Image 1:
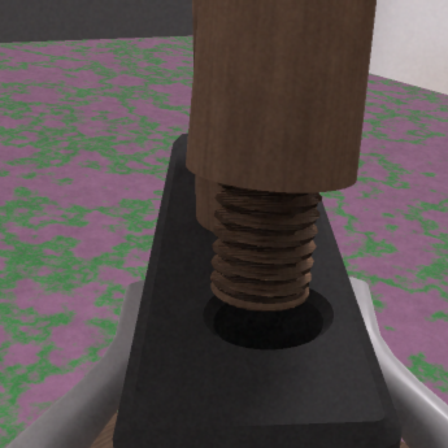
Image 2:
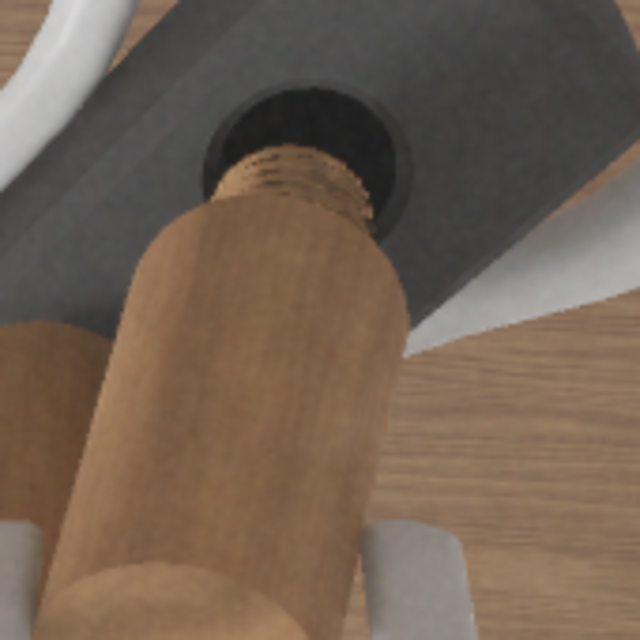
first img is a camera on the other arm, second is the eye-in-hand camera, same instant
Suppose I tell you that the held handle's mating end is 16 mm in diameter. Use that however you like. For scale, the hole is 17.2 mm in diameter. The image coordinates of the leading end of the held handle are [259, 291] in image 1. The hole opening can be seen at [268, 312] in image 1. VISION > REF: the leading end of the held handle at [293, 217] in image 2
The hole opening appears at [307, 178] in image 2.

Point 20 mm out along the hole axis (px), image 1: [268, 190]
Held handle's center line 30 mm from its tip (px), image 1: [278, 93]
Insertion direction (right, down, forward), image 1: [0.02, 0.85, 0.52]
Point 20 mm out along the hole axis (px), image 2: [316, 282]
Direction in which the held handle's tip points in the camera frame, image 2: [0.18, -0.63, 0.76]
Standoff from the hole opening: 2 mm
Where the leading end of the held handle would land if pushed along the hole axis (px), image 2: [292, 208]
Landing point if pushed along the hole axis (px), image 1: [259, 302]
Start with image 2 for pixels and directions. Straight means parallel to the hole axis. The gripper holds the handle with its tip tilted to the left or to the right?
The tip is tilted to the right.
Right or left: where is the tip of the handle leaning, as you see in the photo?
right
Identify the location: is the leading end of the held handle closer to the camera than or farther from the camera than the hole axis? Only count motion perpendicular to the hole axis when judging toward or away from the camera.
Farther
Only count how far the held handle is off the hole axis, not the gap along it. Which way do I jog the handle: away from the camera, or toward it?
toward
